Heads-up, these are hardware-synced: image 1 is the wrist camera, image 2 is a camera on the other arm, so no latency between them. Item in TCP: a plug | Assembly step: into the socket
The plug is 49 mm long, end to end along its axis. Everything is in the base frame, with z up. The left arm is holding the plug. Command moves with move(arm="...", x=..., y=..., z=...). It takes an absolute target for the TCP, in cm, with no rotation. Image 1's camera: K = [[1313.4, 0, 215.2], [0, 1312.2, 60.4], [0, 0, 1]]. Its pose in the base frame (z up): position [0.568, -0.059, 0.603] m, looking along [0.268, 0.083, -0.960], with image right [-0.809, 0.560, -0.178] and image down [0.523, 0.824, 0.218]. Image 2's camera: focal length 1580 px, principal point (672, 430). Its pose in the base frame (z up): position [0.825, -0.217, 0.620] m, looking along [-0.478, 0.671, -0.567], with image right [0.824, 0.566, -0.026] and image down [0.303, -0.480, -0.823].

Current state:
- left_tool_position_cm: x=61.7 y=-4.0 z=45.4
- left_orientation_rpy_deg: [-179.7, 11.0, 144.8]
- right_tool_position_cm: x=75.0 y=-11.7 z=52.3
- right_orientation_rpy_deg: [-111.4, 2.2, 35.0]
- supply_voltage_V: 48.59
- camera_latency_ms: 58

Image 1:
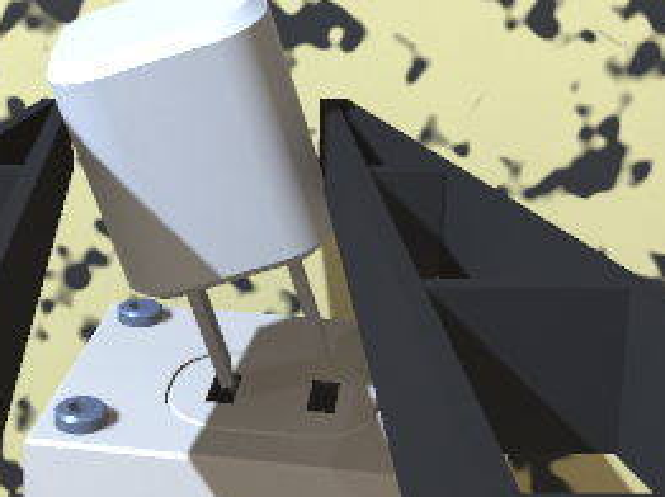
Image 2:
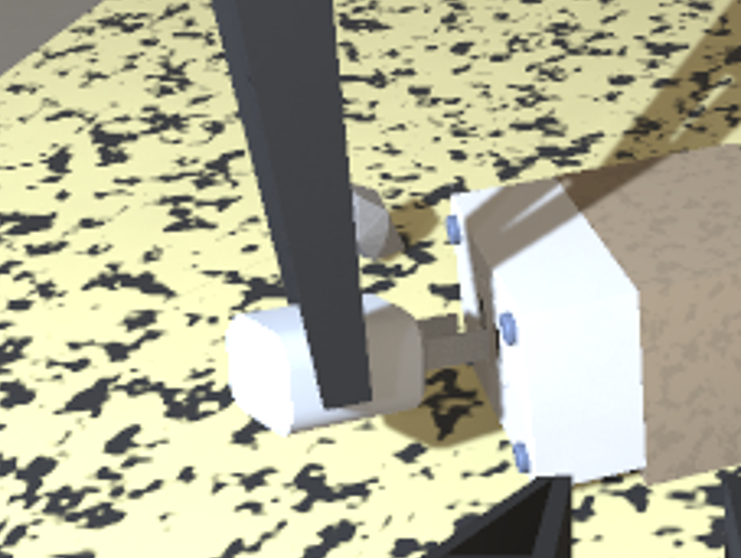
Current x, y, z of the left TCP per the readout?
x=61.7 y=-4.0 z=45.4
